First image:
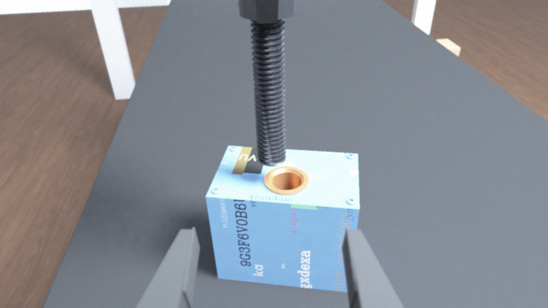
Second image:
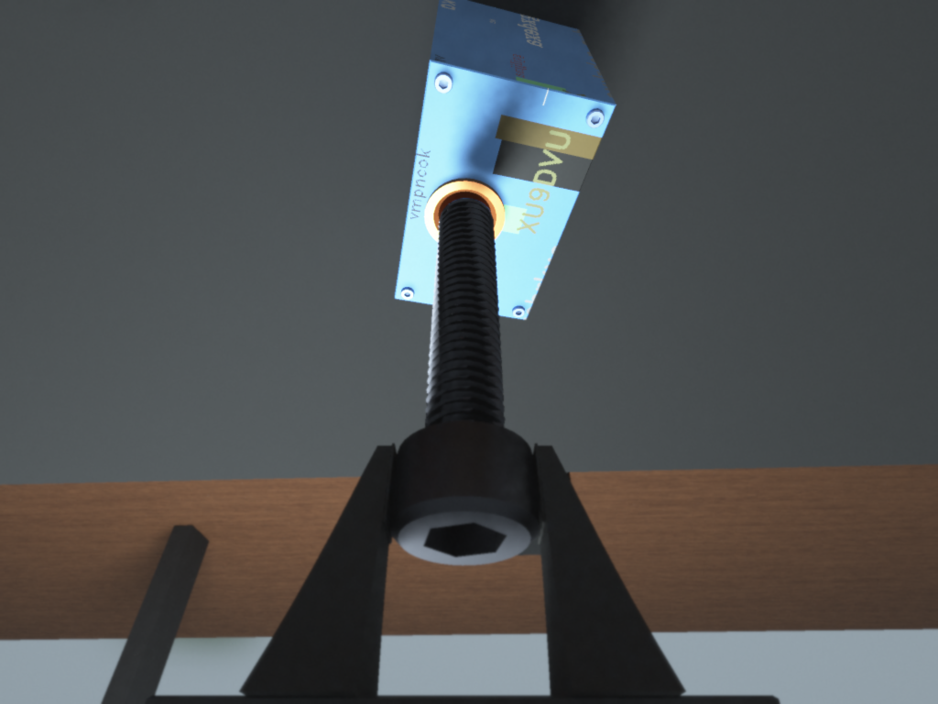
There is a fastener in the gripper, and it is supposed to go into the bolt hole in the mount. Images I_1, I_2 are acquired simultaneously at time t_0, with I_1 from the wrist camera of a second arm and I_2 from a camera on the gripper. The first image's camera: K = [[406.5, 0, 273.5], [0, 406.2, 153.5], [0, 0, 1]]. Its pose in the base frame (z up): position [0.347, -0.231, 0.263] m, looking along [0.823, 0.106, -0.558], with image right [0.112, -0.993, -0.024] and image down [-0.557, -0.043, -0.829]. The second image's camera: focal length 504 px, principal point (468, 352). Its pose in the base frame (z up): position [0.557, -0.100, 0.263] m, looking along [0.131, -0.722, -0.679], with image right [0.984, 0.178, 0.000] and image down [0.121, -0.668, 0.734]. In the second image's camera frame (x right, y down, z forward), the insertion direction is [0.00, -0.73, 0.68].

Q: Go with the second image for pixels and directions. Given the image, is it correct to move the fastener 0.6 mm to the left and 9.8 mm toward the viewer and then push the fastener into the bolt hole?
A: No. That move goes the wrong way. Move the fastener 0.6 mm to the left and 9.8 mm away from the viewer. Then guide it straight in.
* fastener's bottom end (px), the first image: (271, 159)
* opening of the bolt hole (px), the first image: (286, 178)
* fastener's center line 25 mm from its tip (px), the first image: (270, 127)
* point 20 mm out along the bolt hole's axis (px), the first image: (286, 155)
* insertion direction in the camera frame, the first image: [0.02, 0.83, 0.56]
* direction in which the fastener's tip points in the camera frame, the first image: [0.02, 0.83, 0.56]
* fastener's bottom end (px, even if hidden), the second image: (466, 221)
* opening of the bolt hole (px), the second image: (464, 218)
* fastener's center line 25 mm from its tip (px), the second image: (466, 263)
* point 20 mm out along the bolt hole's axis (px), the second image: (464, 248)
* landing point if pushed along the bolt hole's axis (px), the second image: (466, 196)
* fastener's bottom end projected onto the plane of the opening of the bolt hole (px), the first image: (272, 179)

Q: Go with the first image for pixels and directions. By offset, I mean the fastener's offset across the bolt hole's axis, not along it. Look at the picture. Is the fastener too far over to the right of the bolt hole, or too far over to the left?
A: left

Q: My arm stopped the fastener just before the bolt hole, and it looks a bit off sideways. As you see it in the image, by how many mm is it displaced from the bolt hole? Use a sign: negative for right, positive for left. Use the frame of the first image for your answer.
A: +9.8 mm
